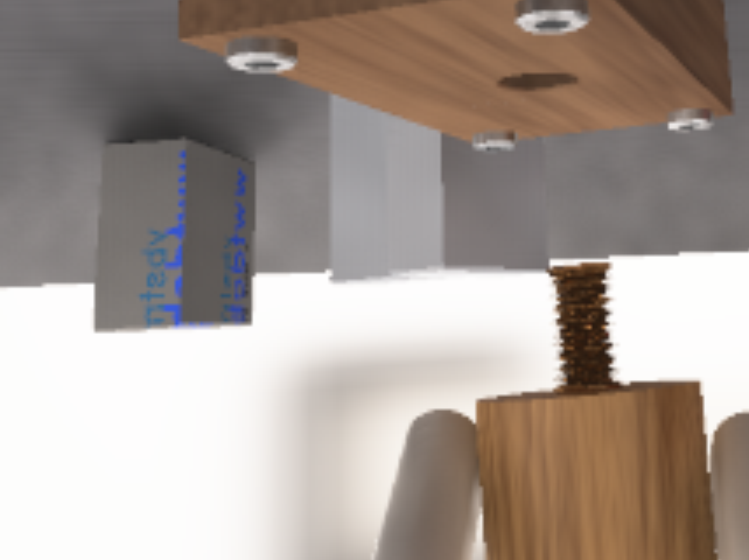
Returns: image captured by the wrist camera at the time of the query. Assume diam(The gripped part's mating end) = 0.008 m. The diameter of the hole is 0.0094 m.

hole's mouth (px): [537, 82]
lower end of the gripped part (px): [579, 265]
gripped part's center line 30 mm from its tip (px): [600, 549]
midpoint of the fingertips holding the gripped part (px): [596, 458]
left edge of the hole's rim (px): [498, 84]
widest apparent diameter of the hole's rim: 78 px
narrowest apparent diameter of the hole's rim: 17 px
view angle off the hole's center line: 77 degrees
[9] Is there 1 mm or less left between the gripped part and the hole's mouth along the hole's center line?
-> no
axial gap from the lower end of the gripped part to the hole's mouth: 21.8 mm
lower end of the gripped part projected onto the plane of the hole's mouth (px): [569, 80]
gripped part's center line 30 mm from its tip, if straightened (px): [594, 548]
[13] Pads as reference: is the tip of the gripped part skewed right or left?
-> left
